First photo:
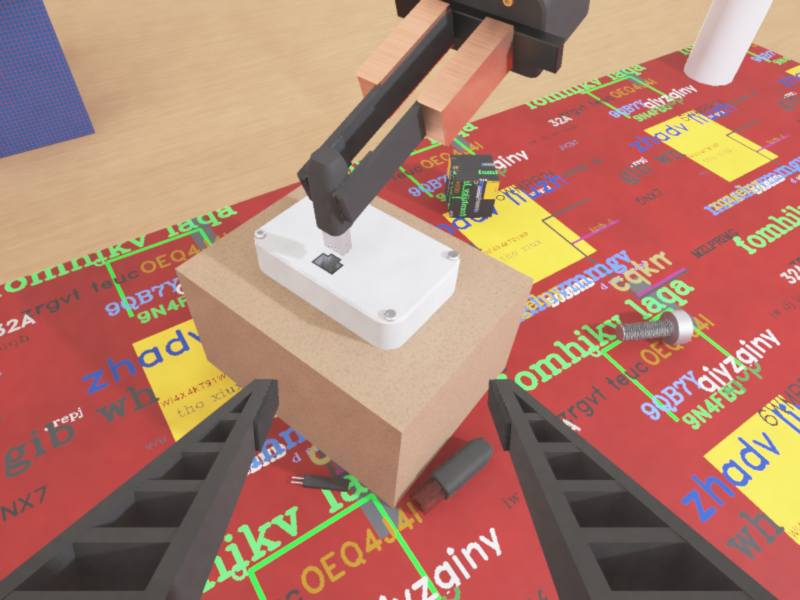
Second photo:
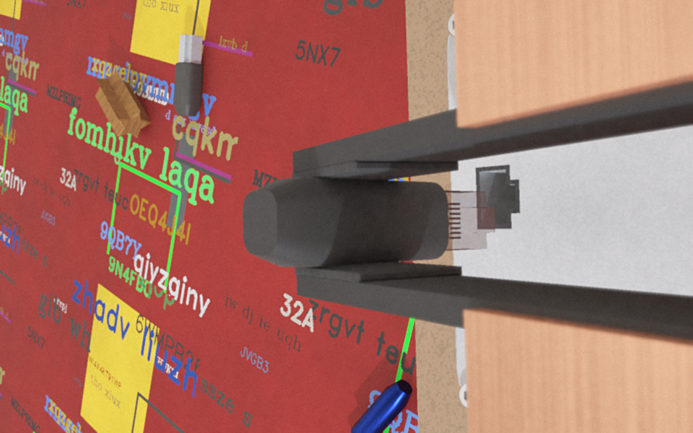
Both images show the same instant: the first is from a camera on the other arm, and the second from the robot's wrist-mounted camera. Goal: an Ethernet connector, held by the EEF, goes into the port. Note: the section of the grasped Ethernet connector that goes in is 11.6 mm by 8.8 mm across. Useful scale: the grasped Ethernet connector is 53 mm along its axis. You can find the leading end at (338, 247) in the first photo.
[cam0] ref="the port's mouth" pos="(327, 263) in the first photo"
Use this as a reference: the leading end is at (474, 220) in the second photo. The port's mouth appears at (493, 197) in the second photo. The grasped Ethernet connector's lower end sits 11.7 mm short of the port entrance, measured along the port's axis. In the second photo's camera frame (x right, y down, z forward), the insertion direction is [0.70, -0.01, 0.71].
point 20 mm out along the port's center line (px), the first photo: (325, 232)
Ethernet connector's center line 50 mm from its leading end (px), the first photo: (326, 160)
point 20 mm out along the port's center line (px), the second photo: (437, 197)
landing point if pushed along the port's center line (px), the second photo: (505, 219)
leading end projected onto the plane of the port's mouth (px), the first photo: (339, 264)
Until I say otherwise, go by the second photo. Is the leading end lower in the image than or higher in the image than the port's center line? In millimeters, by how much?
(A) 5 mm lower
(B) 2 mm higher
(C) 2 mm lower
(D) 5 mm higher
A
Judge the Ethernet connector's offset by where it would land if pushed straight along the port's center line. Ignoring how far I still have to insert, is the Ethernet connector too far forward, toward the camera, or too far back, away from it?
It's too far forward.
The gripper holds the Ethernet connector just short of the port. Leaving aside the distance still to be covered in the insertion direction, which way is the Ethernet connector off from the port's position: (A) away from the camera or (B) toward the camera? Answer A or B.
B
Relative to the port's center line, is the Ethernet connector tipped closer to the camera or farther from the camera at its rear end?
farther
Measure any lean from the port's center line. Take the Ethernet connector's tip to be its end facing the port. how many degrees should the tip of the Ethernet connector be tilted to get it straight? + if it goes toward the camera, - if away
-5°
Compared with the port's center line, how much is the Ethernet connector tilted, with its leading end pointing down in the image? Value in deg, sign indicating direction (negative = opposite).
1
